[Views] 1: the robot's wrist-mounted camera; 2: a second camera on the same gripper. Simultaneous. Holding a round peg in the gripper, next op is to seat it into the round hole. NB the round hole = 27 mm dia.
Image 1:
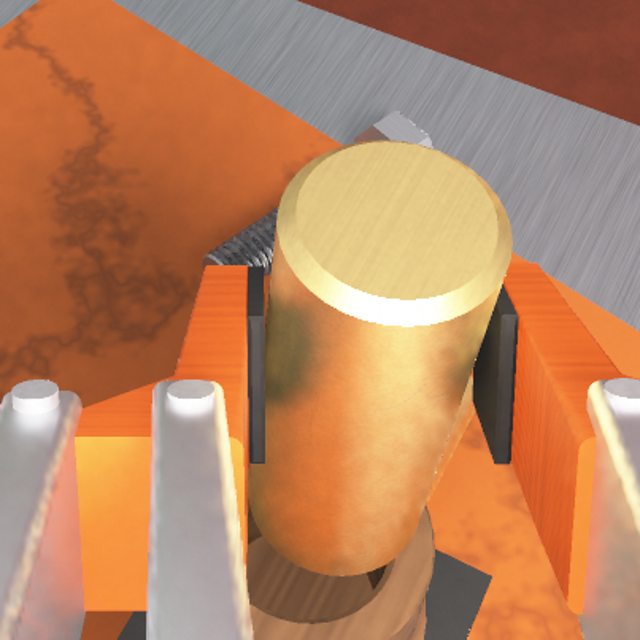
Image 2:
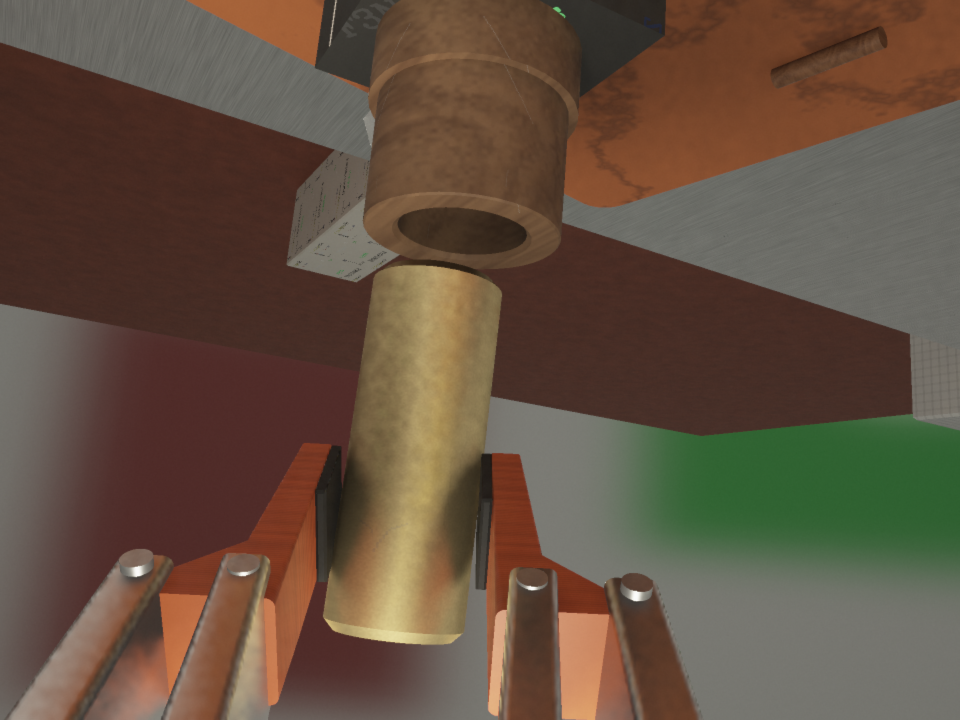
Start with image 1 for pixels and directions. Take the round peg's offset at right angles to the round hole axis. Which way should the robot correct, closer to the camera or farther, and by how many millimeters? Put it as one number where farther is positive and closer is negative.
-2.4 mm

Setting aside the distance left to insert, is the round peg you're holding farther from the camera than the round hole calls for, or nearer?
Farther

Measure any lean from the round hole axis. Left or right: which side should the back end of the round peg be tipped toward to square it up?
Left

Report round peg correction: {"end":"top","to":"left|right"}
{"end":"top","to":"left"}

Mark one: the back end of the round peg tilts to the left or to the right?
right

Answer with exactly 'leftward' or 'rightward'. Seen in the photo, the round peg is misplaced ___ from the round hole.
rightward

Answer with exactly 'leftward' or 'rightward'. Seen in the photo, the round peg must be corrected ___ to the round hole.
leftward

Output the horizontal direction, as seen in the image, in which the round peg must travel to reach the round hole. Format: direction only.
left
